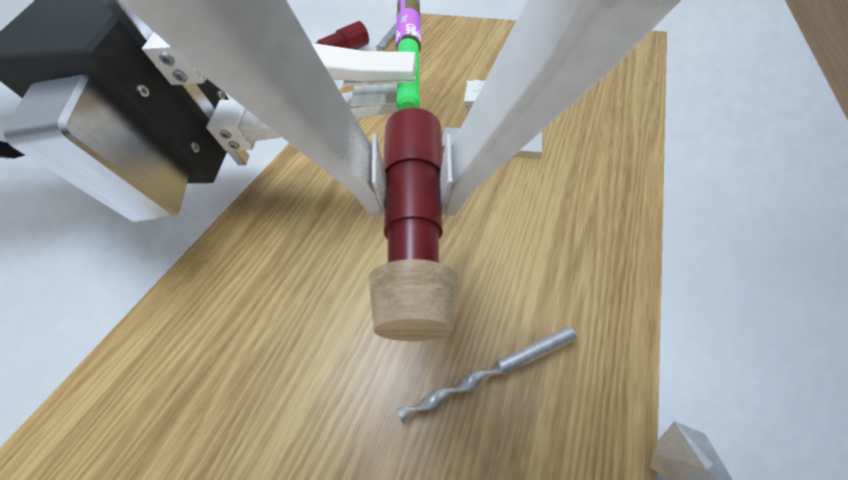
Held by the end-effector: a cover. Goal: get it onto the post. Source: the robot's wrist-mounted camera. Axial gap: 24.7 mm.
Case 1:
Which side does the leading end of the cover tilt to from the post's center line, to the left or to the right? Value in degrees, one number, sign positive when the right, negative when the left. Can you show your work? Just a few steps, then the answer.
Leading end at (413, 130)
50 mm back along its center line: (413, 242)
If it were straight, that would be at (414, 244)
The difference has a component of 0.9 px to the left
At about 3.18 px/mm, that's 0.9 / 3.18 = 0.3 mm
Its rear end leans asin(0.3 / 50) = 0° that way
Answer: 0

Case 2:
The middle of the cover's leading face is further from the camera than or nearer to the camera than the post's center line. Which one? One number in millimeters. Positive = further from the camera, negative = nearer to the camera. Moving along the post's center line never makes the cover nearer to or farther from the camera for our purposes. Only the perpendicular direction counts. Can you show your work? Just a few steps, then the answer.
Leading end at (413, 130), post at (408, 107)
Gap along the axis ≈ 24.7 mm
Pushed straight on, it lands at (412, 88)
Its miss has a component of 19.8 px nearer to the camera
Scale that way ≈ 1.95 px/mm
Offset = 19.8 / 1.95 = 10.2 mm
Answer: -10.2
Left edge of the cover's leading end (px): (384, 130)
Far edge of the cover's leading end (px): (413, 151)
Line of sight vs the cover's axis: 42°
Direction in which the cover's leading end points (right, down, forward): [-0.02, -0.86, 0.51]
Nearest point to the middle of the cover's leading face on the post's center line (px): (408, 149)
